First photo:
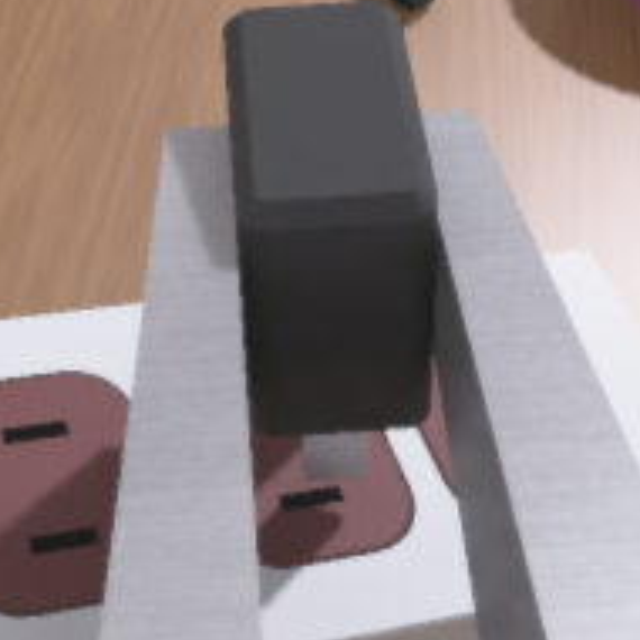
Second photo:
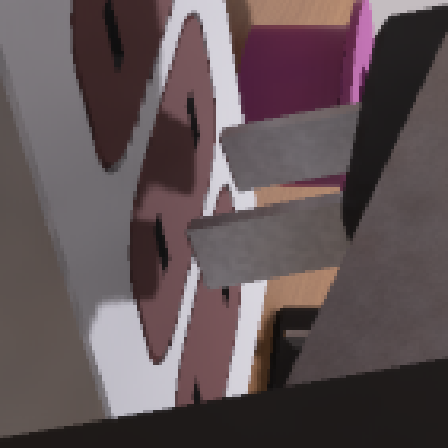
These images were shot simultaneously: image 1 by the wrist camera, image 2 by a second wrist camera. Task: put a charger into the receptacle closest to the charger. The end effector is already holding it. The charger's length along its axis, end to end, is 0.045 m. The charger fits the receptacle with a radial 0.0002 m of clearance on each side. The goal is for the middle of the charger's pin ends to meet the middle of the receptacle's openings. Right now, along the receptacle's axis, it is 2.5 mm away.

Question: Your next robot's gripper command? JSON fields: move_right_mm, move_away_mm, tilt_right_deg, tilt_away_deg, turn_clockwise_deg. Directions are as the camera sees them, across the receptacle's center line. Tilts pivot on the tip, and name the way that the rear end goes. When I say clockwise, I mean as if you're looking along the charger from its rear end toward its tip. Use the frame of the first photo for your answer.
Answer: {"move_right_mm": -3.2, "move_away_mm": -2.5, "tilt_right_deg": 12, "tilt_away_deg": 5, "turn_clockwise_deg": -16}
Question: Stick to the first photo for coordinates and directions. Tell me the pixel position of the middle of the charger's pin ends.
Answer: (329,423)
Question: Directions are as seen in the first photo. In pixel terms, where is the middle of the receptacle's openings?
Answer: (289,446)
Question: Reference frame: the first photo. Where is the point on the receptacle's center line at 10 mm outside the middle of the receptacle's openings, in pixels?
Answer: (309,382)
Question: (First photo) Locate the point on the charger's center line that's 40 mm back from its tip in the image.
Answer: (323,132)
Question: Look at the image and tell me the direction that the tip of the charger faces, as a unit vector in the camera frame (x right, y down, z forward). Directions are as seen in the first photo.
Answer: [0.05, 0.82, 0.57]
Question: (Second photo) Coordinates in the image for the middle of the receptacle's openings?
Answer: (178,179)
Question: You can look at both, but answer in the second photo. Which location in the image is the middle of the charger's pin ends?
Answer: (212,205)
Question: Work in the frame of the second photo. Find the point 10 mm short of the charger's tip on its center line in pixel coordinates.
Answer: (320,185)
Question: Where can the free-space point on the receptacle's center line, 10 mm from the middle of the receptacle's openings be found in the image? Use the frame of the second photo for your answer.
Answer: (293,180)
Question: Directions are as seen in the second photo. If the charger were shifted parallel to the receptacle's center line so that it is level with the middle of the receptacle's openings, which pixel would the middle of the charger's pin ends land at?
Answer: (184,205)
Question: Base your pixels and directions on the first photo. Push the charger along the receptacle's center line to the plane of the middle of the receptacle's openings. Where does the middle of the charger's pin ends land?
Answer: (324,438)
